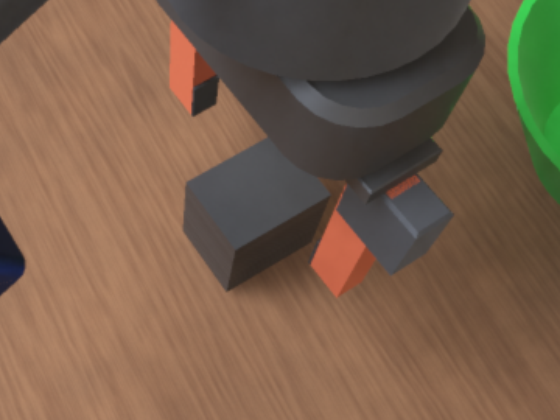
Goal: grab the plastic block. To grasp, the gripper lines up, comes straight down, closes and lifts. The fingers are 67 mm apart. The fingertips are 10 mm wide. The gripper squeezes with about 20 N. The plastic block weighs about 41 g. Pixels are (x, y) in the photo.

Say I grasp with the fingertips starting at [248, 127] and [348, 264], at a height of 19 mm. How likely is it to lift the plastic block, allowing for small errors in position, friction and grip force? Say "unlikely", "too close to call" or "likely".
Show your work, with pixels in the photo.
Way in: clear.
The fingers overlap it by 18 mm from their tips.
Width at the pads: 30 mm
Once gripped, the pads press on it head-on.
Weight: about 41 g
Center of mass: [252, 214], 19 mm horizontally from the middle of where it's gripped
The pads can hold that.
Answer: likely
